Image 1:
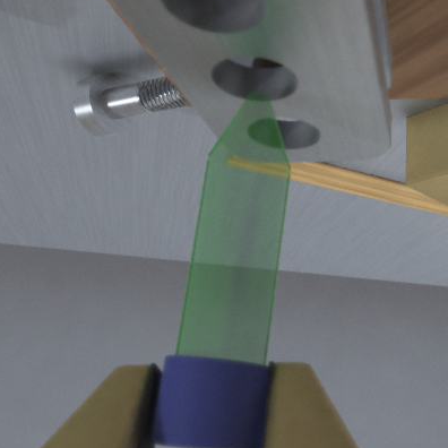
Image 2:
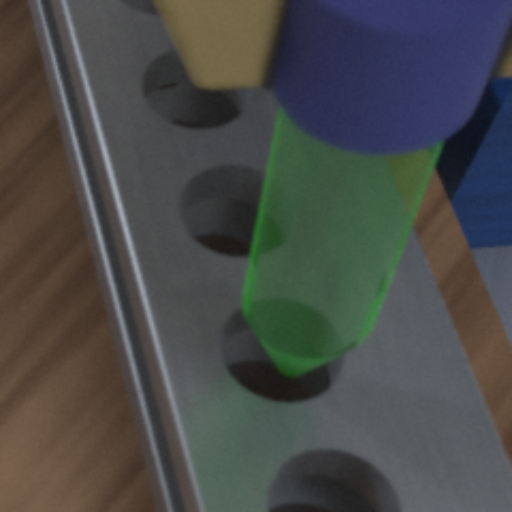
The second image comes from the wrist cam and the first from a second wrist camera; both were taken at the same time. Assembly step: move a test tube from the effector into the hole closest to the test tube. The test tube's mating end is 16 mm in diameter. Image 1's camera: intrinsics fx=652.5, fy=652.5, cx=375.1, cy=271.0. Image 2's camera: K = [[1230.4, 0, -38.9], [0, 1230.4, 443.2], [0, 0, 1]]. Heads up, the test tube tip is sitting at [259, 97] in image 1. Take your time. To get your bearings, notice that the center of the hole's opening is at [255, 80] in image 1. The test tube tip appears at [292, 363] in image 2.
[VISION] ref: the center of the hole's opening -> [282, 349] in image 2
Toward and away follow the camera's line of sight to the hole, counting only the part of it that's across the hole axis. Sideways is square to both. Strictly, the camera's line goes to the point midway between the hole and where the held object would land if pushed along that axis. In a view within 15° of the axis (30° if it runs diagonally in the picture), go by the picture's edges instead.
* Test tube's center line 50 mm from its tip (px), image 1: [222, 347]
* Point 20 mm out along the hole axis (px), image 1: [249, 176]
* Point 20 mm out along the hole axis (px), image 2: [318, 260]
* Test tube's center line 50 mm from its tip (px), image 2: [368, 96]
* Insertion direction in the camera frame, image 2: [0.01, 0.46, 0.89]
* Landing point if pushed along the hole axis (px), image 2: [289, 370]
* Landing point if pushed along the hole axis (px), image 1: [260, 89]
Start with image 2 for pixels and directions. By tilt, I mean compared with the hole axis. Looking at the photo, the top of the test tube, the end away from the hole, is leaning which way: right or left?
left
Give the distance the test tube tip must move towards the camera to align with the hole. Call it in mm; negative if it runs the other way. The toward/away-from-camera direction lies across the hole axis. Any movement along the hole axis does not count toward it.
-2.8
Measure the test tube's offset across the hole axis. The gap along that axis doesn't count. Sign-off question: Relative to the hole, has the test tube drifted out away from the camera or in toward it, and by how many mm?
In toward the camera, 2.8 mm
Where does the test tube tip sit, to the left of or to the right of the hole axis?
Right
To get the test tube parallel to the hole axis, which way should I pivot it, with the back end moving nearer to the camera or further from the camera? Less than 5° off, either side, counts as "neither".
neither
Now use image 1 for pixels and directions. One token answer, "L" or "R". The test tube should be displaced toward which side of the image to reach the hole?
L
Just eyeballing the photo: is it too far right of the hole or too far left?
It's too far right.
